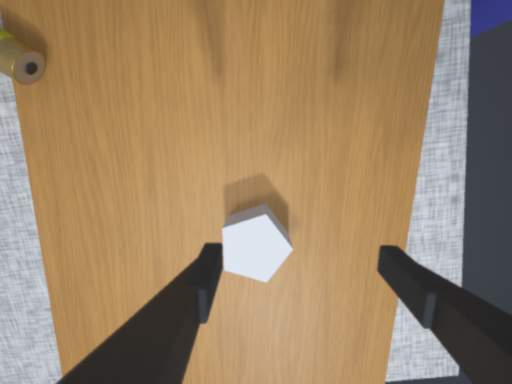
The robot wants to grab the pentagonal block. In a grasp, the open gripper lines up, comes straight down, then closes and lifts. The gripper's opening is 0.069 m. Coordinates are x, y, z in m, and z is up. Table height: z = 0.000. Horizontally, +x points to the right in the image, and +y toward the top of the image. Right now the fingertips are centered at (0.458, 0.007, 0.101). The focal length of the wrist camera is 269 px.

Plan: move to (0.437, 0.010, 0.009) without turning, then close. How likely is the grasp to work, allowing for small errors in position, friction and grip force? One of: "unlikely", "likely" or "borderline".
unlikely

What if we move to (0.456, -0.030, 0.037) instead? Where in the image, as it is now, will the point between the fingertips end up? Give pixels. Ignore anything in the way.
(282, 264)

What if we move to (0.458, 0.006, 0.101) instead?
(299, 259)
